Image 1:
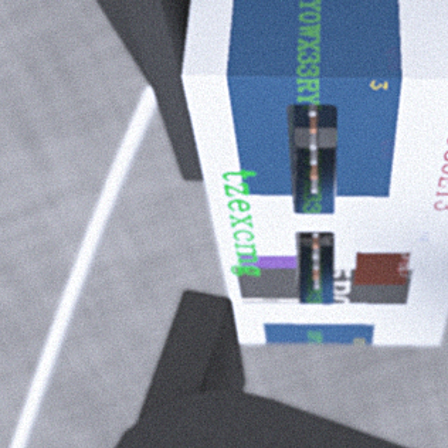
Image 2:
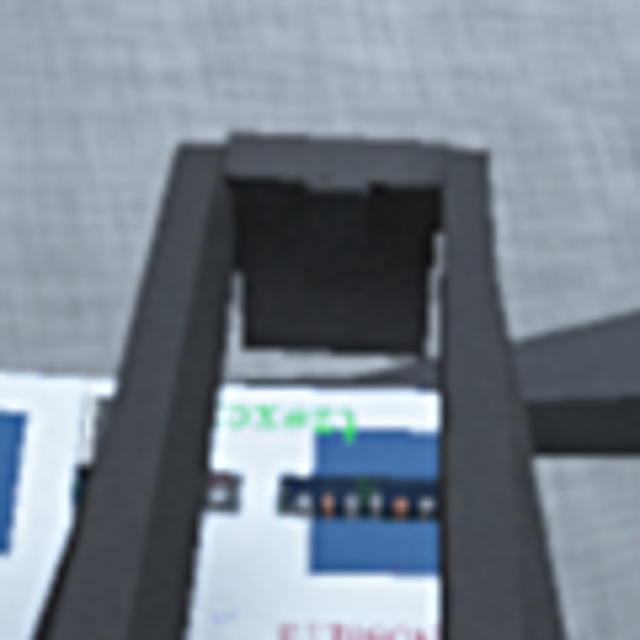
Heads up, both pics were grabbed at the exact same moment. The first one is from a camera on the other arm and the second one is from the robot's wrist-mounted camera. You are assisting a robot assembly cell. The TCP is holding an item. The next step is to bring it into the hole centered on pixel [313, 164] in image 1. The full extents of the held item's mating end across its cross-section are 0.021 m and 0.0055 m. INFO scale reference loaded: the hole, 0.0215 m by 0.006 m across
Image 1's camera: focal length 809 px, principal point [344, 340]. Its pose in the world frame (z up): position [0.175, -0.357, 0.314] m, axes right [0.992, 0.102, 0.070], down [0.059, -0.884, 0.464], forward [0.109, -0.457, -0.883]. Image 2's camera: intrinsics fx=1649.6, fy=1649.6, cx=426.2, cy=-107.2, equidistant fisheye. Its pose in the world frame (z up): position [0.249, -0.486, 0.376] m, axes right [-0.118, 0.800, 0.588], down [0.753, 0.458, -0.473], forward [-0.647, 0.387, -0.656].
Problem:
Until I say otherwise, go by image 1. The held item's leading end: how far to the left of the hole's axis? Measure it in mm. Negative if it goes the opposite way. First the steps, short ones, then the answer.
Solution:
Leading end at [218, 338], hole at [313, 164]
Gap along the axis ≈ 23.5 mm
Pushed straight in, it lands at [231, 179]
Its miss has a component of 81.3 px left
Scale that way ≈ 7.78 px/mm
Offset = 81.3 / 7.78 = 10.4 mm
Answer: 10.4
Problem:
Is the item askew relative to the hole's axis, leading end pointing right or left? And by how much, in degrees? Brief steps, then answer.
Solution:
Leading end at [218, 338]
10 mm back along its center line: [193, 415]
If it were straight, that would be at [211, 418]
The difference has a component of 18.5 px left
At about 9.05 px/mm, that's 18.5 / 9.05 = 2.0 mm
Its back end leans asin(2.0 / 10) = 12° that way, so its leading end points right
Answer: 12 degrees right
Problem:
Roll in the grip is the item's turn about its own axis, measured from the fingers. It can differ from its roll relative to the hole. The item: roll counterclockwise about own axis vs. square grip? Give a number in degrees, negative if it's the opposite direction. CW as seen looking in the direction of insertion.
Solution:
-1
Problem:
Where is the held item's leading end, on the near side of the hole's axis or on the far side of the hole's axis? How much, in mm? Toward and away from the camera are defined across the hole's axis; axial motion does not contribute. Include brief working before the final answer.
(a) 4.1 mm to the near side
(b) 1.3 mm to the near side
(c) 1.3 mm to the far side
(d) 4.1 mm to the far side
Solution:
Image 1: leading end at [218, 338], hole at [313, 164]
Image 2: leading end at [335, 338], hole at [364, 498]
Let g be the gap along the axis, d the offset away from image 1's camera, and s the offset to the right in image 1
s ≈ -10.4 mm
In image 1 it looks 20.3 mm out along the axis: 0.77 g + 0.63 d + 0.04 s = 20.3
In image 2 it looks -2.3 mm across the axis (right is positive): -0.99 d - 0.17 s = -2.3
Solving: g = 23.5 mm, d = 4.1 mm
Answer: d
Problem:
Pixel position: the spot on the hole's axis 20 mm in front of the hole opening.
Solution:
[310, 300]
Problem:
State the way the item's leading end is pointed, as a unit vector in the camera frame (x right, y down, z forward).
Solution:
[0.20, -0.86, 0.47]
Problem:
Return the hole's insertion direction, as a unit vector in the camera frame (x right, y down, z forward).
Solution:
[0.00, -0.89, 0.46]
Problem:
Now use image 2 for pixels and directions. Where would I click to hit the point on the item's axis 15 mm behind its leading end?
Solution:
[336, 253]
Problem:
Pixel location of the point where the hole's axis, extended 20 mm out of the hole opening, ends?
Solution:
[361, 438]
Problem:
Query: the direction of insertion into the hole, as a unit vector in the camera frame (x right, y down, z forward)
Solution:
[-0.02, 0.65, 0.76]
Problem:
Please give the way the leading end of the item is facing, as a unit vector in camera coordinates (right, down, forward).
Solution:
[-0.04, 0.79, 0.61]
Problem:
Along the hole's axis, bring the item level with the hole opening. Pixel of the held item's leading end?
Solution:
[341, 416]
